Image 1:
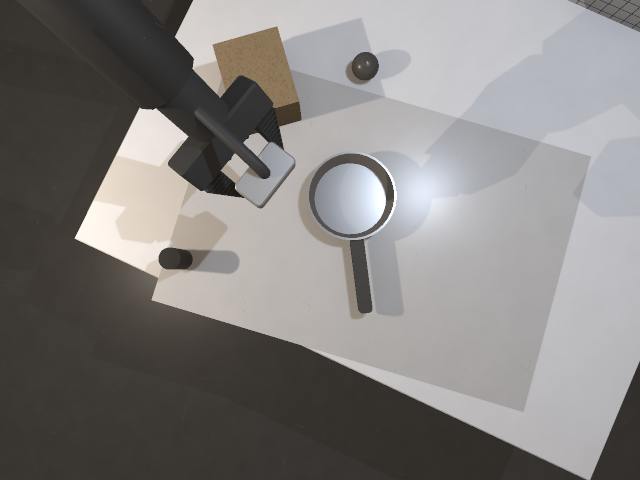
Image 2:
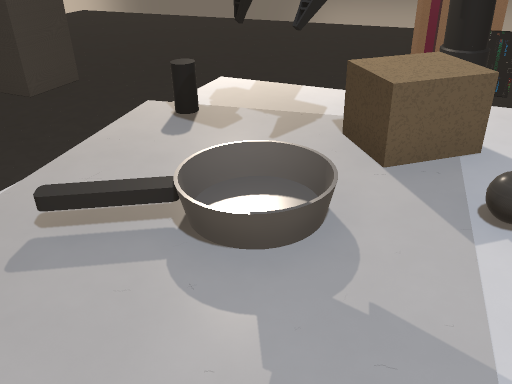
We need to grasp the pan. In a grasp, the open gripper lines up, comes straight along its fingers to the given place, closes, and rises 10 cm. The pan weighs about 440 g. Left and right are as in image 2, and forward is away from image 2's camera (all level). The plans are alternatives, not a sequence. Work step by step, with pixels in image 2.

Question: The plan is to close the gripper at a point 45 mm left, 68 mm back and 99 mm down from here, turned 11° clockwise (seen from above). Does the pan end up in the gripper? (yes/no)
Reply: Open fingertips: (202, 135) and (243, 155)
Their height above the table: 40 mm
Way in: clear.
The fingers overlap it by 1 mm from their tips.
They meet a corner or a slope.
That's too steep for friction to hold.
Answer: no

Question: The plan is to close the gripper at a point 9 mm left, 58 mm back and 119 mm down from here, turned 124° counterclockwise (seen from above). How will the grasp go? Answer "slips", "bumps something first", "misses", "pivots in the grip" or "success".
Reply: Open fingertips: (257, 172) and (261, 144)
Their height above the table: 21 mm
Way in: clear.
The fingers overlap it by 24 mm from their tips.
Width at the pads: 7 mm
Once gripped, the pads press on it about 15° from head-on.
Weight: about 440 g
Center of mass: (245, 197)
That's more twist than the pads can resist.
Answer: pivots in the grip
